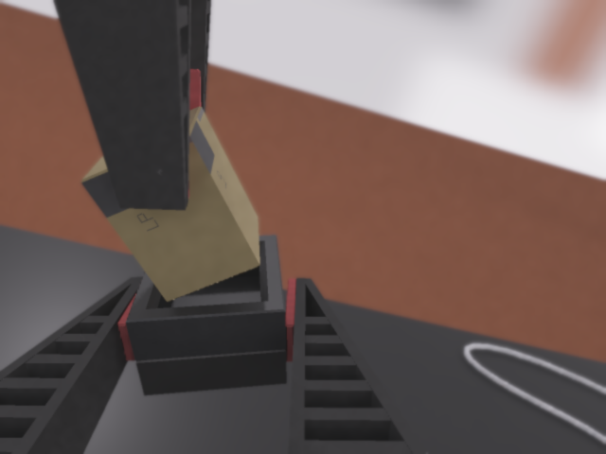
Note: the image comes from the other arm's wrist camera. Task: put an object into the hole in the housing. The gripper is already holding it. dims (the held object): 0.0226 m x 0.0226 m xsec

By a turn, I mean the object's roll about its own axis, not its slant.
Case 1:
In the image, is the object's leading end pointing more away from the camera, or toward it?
Away
